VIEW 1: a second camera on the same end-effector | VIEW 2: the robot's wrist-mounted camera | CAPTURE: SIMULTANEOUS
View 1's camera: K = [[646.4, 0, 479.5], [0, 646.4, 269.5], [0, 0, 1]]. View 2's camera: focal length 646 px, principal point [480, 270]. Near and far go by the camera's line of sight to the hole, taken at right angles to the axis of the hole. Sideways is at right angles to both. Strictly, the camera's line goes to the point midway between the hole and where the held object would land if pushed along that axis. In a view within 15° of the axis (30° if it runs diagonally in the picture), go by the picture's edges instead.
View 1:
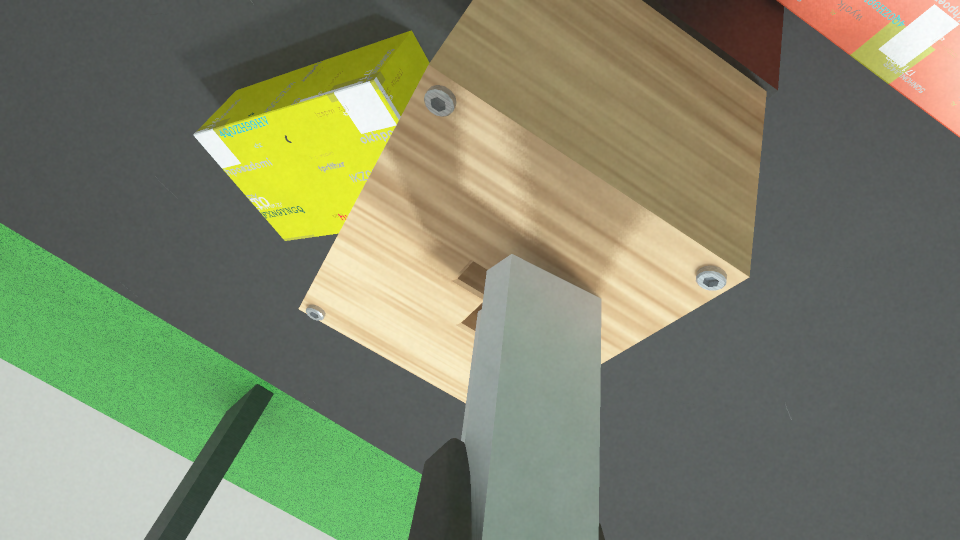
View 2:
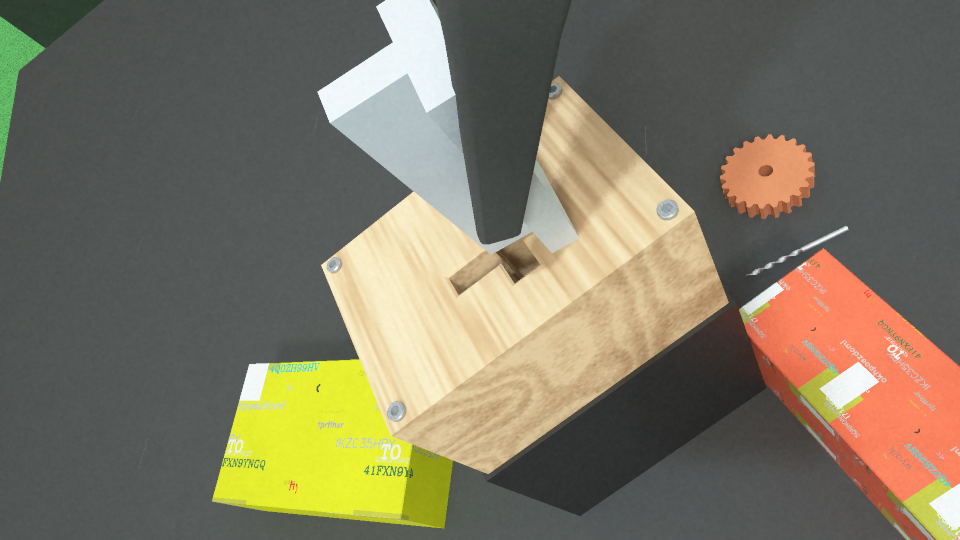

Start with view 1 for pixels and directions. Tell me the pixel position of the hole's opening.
[493, 313]
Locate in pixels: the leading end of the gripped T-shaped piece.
[522, 298]
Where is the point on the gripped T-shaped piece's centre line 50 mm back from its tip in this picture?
[504, 498]
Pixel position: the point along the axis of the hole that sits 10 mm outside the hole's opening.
[482, 341]
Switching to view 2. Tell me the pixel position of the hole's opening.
[485, 260]
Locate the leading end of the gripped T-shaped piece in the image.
[522, 223]
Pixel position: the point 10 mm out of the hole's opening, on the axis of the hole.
[471, 247]
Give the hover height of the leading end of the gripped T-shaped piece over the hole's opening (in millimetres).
3.9 mm
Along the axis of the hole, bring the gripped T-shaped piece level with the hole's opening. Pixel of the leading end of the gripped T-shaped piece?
[527, 229]
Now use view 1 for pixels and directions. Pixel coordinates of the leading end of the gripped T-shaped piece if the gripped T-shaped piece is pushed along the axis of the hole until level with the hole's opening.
[526, 286]
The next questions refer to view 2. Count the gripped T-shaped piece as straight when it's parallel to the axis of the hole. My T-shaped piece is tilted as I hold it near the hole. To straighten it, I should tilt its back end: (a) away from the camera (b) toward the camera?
a
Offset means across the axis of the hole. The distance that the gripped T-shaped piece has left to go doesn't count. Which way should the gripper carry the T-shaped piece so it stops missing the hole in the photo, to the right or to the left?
It should carry it to the left.
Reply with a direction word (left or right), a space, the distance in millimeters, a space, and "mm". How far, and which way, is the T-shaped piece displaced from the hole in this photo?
right 17.6 mm
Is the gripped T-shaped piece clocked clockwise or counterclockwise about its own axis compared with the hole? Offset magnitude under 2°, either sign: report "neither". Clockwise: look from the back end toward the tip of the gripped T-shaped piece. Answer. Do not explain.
clockwise
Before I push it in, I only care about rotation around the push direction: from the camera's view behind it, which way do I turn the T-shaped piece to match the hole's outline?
Counterclockwise
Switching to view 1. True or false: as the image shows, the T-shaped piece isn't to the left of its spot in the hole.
True
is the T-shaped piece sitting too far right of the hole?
yes
